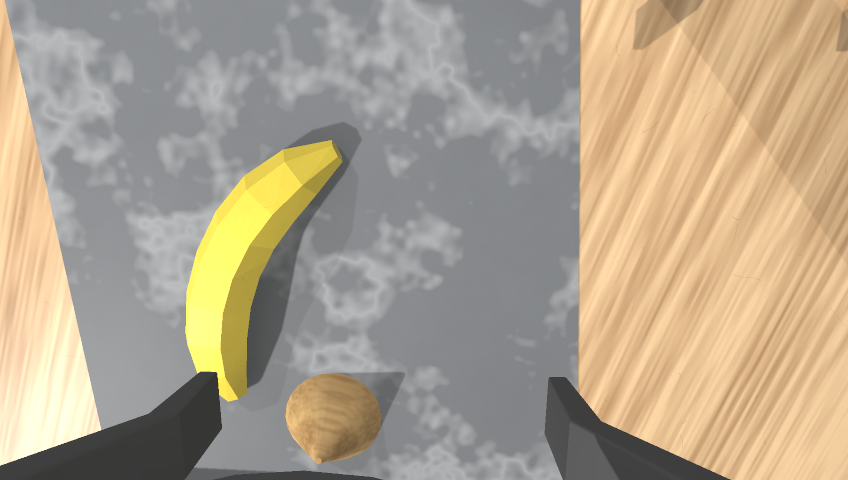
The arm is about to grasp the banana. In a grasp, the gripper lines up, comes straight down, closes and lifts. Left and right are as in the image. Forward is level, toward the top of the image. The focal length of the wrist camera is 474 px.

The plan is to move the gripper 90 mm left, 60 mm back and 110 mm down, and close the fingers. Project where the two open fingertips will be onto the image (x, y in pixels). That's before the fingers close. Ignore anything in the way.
(144, 389) and (298, 392)

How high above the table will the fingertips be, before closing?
13 mm

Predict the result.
It slips out of the fingers as they lift.
